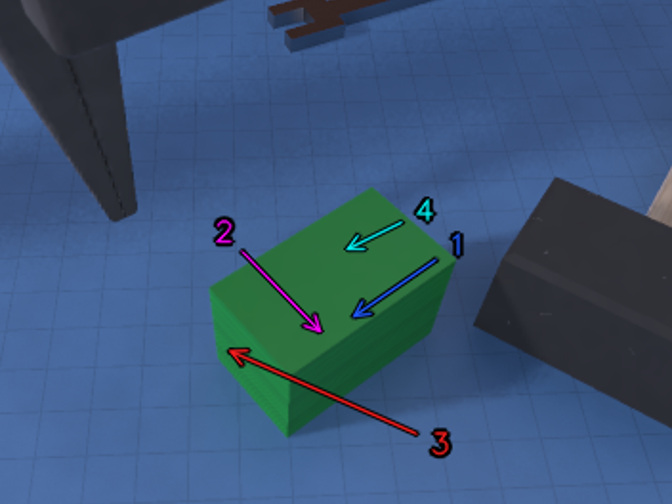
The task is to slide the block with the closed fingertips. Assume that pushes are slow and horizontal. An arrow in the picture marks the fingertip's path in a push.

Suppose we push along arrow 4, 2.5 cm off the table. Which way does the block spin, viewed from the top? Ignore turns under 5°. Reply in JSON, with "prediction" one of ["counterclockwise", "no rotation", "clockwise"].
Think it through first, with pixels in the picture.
The push goes from (401, 222) to (347, 249).
In the picture, it goes mostly left.
The center of mass is at (329, 312).
The push's line passes above the center of mass.
Pushing left, above the center of mass, turns it counterclockwise.
Answer: {"prediction": "counterclockwise"}
